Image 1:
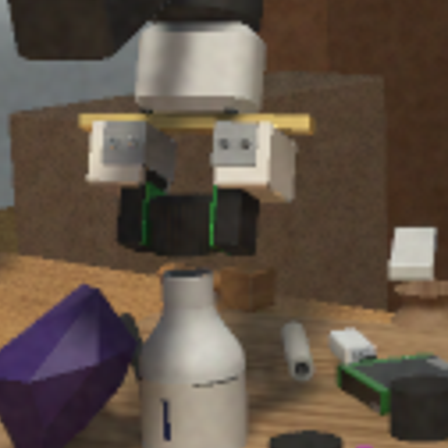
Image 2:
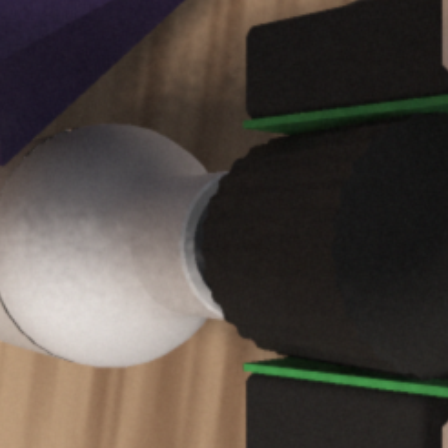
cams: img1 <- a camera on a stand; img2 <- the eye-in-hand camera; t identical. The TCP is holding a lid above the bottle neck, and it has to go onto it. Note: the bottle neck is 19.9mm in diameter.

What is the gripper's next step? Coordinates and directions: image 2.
It's lined up and straight, so push it straight on.

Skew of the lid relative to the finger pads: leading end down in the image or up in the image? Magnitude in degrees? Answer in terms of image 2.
0 deg
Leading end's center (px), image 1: [186, 250]
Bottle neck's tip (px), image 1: [187, 272]
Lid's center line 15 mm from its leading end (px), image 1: [184, 211]
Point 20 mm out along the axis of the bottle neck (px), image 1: [184, 221]
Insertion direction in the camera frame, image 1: [0.03, 0.97, 0.26]
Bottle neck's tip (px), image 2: [249, 245]
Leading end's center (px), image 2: [297, 245]
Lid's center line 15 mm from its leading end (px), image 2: [401, 245]
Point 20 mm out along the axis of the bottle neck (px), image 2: [372, 245]
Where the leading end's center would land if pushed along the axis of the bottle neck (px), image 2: [249, 245]
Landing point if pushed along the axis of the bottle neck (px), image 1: [187, 272]
